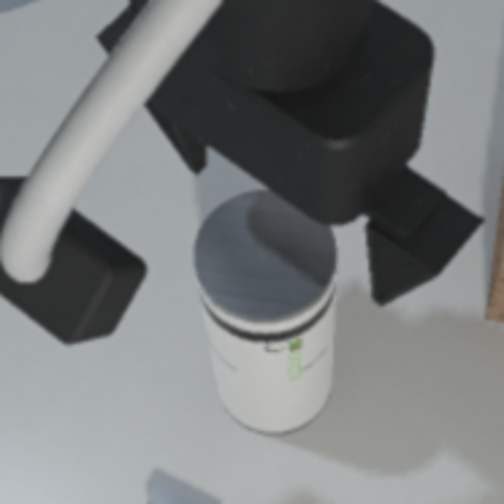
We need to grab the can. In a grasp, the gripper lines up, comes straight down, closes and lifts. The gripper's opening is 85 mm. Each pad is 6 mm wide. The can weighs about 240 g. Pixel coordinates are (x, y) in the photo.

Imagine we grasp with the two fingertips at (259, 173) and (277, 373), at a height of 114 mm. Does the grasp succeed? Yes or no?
Yes
